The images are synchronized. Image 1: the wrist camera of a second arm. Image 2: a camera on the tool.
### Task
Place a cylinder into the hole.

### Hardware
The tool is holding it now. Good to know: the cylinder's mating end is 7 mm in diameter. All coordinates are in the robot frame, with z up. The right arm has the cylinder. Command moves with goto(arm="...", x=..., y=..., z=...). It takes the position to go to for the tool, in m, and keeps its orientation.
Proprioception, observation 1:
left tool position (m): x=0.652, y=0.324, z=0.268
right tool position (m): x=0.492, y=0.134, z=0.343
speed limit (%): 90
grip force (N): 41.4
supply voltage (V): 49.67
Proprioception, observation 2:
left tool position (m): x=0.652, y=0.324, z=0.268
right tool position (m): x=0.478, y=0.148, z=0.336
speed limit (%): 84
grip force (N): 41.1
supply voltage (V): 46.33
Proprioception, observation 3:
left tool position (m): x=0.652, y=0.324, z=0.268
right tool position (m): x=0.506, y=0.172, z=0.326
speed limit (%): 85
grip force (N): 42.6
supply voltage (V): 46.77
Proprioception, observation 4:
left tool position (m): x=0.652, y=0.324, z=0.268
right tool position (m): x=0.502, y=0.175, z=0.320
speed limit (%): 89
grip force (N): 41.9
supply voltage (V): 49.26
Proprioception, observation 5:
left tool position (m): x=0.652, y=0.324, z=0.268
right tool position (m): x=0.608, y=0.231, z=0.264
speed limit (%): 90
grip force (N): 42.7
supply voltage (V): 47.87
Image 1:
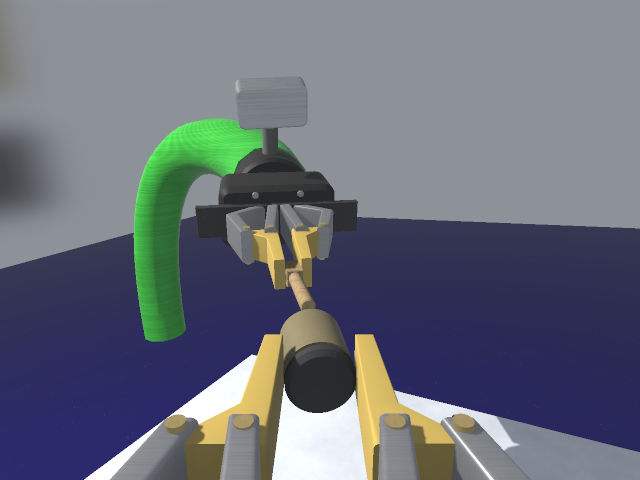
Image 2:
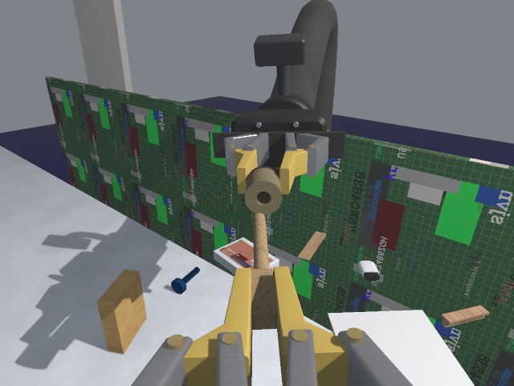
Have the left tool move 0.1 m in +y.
goto(arm="left", x=0.652, y=0.424, z=0.268)
